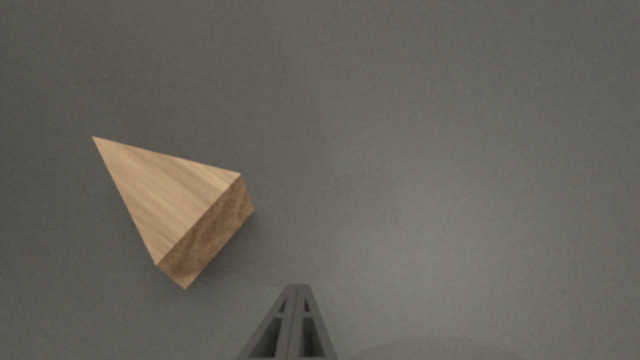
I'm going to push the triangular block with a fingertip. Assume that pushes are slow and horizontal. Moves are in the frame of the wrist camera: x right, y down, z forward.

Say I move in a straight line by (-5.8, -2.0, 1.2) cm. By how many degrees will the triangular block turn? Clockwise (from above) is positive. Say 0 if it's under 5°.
44

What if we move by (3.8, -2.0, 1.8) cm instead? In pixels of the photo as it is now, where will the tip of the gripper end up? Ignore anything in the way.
(401, 236)
